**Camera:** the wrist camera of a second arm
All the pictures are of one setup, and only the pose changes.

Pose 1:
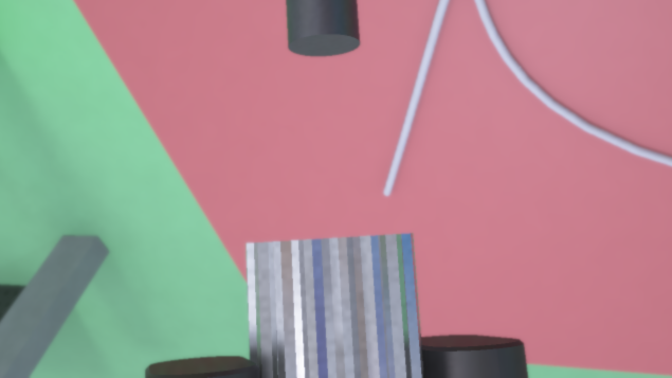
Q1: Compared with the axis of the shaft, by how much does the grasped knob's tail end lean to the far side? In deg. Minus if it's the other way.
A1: +2.2
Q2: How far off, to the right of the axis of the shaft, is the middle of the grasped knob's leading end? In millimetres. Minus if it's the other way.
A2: -0.6
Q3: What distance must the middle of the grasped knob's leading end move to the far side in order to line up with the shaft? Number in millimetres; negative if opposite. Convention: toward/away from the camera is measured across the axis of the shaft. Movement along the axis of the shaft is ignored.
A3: -5.6

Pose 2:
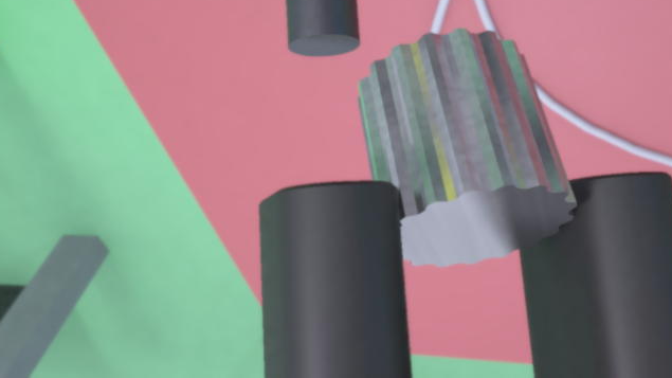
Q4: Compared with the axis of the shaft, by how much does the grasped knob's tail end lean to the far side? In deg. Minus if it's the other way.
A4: -19.7
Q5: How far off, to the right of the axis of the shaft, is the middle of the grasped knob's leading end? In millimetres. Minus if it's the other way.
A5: +13.7

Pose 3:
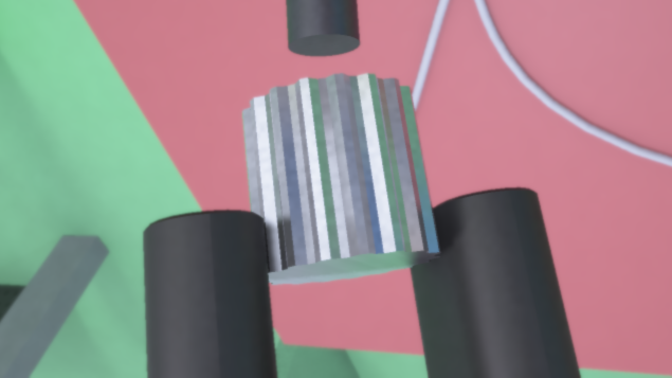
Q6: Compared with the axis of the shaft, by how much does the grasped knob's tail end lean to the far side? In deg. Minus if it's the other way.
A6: -7.1
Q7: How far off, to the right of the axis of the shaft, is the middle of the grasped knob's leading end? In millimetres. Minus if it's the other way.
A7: 0.0
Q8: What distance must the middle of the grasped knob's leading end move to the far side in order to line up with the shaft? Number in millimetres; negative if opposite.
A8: +0.1

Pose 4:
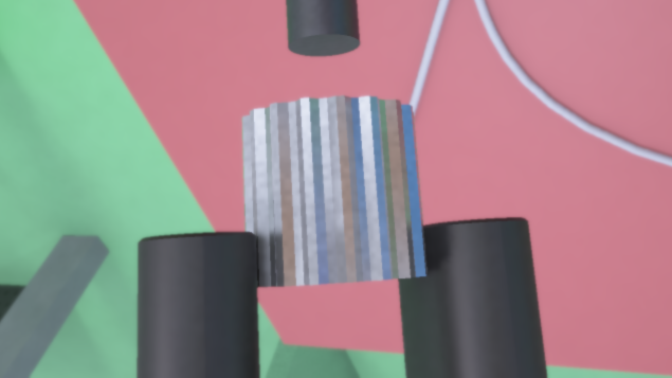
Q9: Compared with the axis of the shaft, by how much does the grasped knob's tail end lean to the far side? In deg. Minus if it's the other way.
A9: 0.0
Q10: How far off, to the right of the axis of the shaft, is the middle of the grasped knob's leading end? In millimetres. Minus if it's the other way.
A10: 0.0
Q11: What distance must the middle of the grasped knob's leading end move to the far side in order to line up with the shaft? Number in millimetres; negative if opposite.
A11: 0.0

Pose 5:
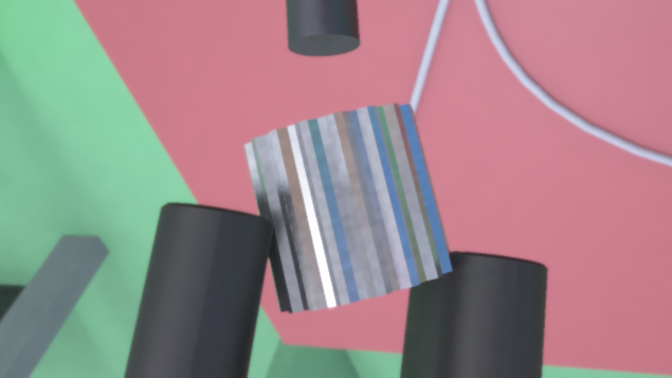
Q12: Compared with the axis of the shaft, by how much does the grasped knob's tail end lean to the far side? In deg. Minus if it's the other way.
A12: +3.5
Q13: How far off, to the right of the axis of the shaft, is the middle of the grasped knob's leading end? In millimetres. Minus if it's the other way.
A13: 0.0
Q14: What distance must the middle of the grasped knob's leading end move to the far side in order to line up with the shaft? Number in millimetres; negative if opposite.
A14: +0.1

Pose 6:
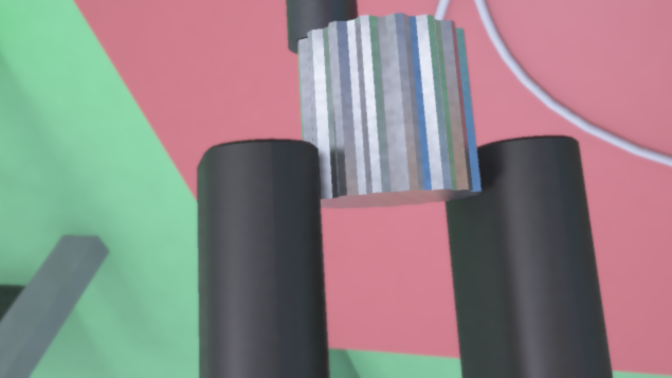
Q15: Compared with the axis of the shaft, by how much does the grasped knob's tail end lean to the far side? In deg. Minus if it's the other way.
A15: 0.0
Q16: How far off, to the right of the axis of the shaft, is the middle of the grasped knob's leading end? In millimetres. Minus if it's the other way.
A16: +6.9
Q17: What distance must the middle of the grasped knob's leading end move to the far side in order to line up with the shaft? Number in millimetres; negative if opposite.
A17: +0.2

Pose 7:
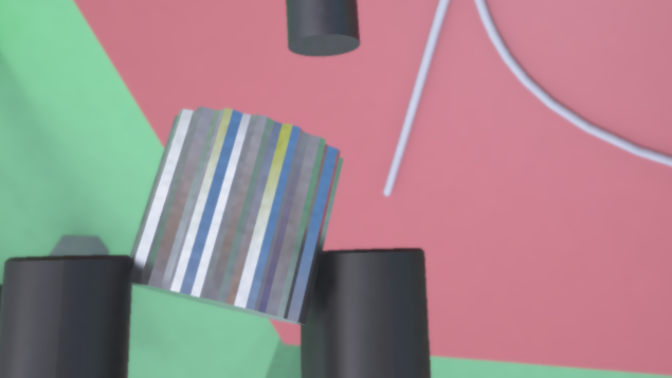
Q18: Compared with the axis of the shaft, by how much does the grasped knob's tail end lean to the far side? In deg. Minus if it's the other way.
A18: -6.0
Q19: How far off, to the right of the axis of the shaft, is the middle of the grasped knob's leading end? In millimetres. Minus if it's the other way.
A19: -8.3
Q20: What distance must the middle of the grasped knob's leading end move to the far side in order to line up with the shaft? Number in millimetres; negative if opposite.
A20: -0.8

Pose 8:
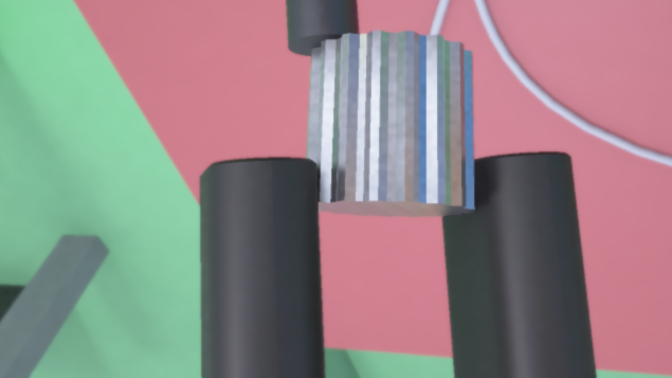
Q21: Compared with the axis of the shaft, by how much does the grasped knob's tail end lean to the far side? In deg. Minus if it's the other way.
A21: -1.1
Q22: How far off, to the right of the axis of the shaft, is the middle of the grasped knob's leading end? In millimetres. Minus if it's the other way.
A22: +8.2
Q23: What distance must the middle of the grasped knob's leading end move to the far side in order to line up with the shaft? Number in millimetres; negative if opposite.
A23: -3.3
